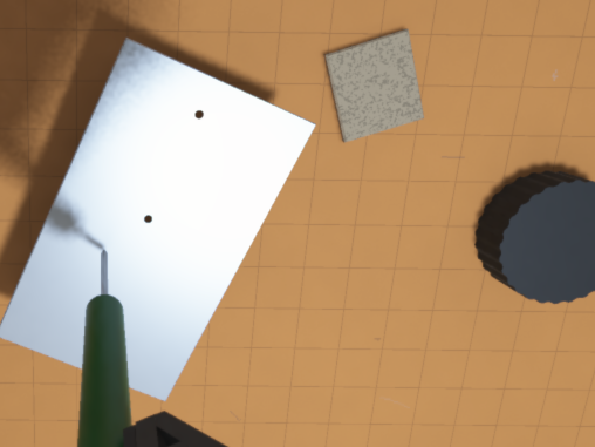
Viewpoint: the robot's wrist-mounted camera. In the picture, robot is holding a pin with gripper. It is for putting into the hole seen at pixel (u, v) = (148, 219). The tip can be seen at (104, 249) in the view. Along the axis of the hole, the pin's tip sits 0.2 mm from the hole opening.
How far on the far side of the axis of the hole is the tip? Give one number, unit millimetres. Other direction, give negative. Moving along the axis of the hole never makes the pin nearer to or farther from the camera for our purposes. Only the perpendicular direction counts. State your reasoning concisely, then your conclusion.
Tip at (104, 249), hole at (148, 219)
Gap along the axis ≈ 0.2 mm
Pushed straight in, it lands at (104, 249)
Its miss has a component of 25.3 px to the far side
Scale that way ≈ 3.02 px/mm
Offset = 25.3 / 3.02 = 8.4 mm
Answer: 8.4
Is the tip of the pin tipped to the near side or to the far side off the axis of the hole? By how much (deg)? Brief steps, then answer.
If it were straight, the pin would be seen about 23° from end-on
It's seen about 23° from end-on
Its tail end leans 23 - 23 = 0°
Answer: 0°
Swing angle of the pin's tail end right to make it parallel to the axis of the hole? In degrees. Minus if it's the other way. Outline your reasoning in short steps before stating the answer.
Tip at (104, 249)
50 mm back along its center line: (104, 341)
If it were straight, that would be at (104, 341)
The difference has a component of 0.6 px right
At about 4.54 px/mm, that's 0.6 / 4.54 = 0.1 mm
Its tail end leans asin(0.1 / 50) = 0° that way
Answer: 0
